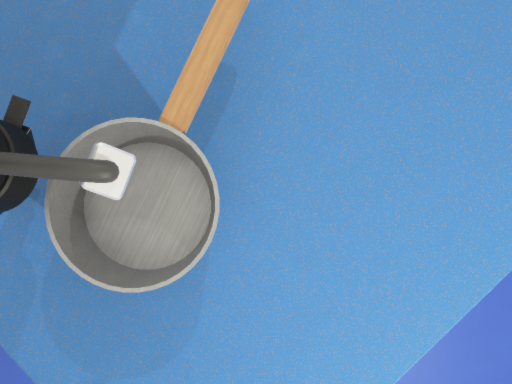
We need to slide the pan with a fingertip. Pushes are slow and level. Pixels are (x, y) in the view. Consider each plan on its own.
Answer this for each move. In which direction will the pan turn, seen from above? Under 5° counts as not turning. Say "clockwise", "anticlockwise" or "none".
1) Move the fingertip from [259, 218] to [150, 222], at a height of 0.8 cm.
clockwise
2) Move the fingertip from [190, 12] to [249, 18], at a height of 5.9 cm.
clockwise
